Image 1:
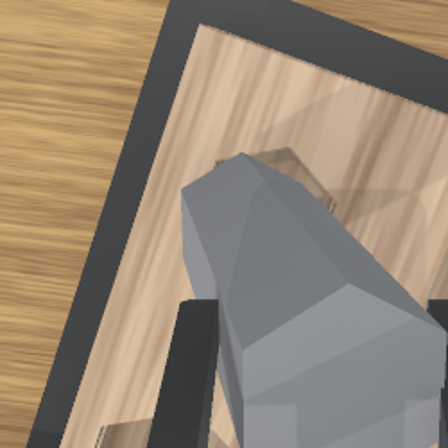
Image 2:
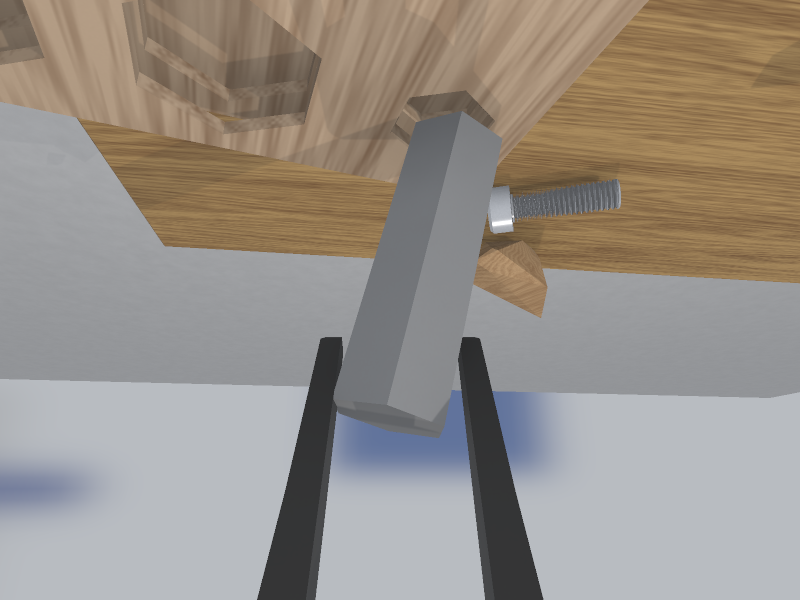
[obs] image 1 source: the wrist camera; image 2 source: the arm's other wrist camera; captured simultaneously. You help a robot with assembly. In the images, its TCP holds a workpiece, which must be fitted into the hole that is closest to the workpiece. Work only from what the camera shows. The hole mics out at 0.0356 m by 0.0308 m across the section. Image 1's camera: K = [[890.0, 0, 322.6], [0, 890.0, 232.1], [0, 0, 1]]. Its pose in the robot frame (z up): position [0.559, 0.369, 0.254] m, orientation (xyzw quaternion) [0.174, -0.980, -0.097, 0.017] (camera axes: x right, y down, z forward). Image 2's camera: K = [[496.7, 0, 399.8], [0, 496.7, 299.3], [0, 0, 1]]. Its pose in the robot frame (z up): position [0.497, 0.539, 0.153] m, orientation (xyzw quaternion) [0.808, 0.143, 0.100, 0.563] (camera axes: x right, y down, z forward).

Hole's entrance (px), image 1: (265, 216)
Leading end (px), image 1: (242, 220)
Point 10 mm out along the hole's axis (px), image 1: (262, 223)
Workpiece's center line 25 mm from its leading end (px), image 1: (260, 250)
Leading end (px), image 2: (456, 148)
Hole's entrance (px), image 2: (441, 127)
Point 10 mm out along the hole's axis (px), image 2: (442, 151)
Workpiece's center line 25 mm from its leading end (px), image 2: (441, 206)
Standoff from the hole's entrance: 8 mm
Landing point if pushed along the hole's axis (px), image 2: (455, 128)
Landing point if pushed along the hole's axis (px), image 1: (245, 214)

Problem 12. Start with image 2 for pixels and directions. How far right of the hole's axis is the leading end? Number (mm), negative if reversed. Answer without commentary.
5

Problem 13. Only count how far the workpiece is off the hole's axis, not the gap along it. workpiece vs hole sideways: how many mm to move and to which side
5 mm, left

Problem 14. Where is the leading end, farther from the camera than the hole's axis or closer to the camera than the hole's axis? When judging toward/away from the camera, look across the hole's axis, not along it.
Farther

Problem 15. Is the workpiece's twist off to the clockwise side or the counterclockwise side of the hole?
counterclockwise

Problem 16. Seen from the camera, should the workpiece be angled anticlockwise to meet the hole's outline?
No

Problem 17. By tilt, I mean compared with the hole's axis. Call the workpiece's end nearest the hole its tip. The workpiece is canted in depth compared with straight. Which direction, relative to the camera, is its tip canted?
Away from the camera

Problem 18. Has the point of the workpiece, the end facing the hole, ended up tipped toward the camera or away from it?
Away from it
